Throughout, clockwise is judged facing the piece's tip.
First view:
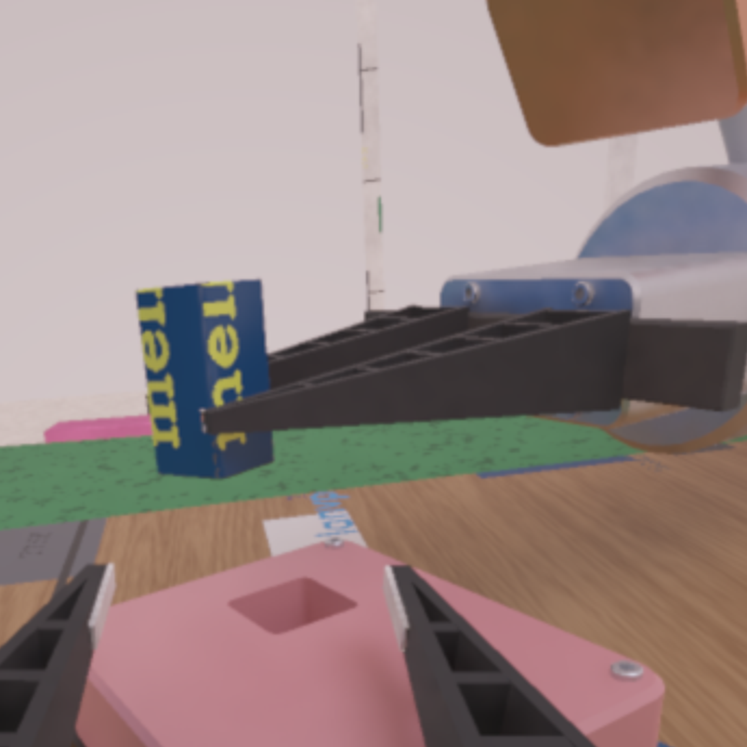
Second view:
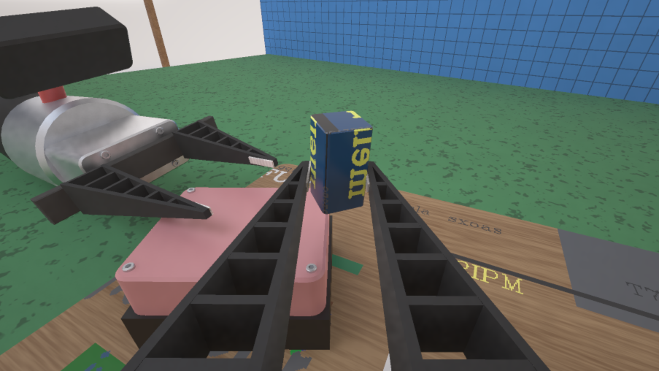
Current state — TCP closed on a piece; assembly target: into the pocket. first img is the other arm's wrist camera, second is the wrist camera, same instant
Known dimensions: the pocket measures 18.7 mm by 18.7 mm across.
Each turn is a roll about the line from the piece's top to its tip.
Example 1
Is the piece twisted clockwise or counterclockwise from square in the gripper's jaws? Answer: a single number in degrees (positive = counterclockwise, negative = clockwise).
-23
